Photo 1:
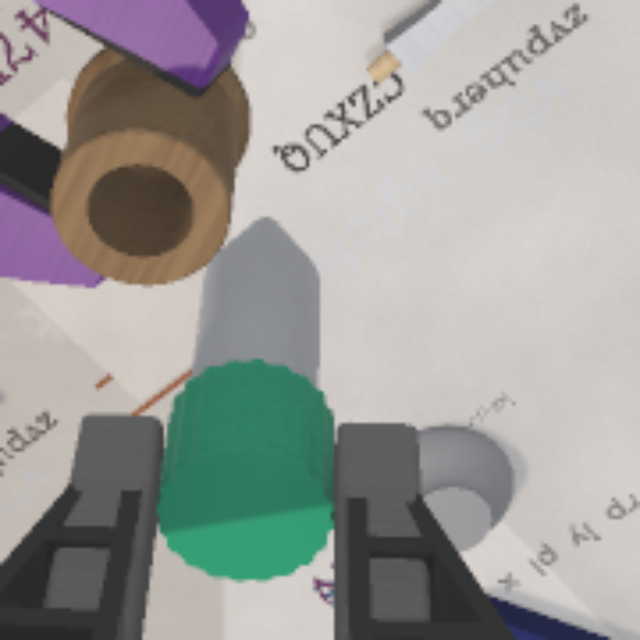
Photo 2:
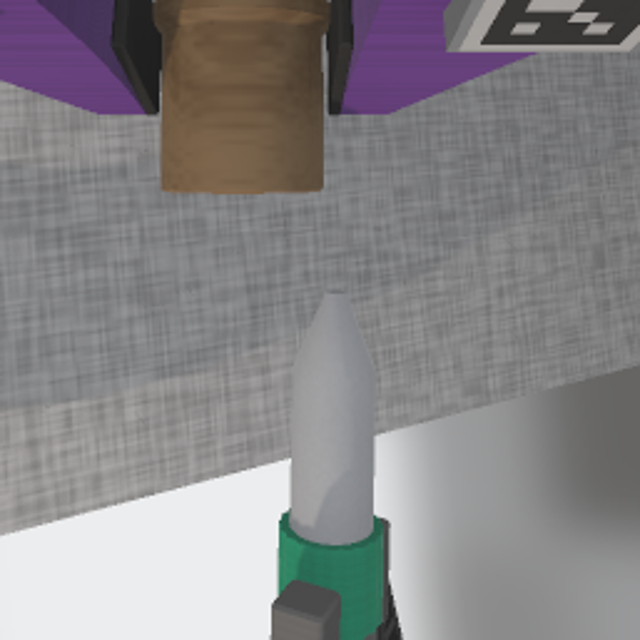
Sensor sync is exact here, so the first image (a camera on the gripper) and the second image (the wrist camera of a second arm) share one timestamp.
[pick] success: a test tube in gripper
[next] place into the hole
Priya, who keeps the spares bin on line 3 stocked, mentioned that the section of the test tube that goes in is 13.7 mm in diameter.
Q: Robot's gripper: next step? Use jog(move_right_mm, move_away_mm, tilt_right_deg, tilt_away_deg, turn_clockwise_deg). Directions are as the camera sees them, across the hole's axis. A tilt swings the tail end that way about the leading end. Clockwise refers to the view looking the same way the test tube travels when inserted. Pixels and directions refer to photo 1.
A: jog(-16.3, 10.4, 0, -1, 0)
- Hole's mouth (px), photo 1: [140, 211]
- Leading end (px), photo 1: [266, 228]
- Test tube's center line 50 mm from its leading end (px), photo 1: [245, 511]
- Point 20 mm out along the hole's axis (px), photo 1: [124, 293]
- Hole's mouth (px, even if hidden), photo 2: [242, 190]
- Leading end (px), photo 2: [335, 292]
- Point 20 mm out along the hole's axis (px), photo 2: [241, 325]
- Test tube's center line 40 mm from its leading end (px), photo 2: [330, 541]
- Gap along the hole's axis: 17.2 mm
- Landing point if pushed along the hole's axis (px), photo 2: [335, 188]
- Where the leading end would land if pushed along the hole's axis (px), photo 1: [270, 161]
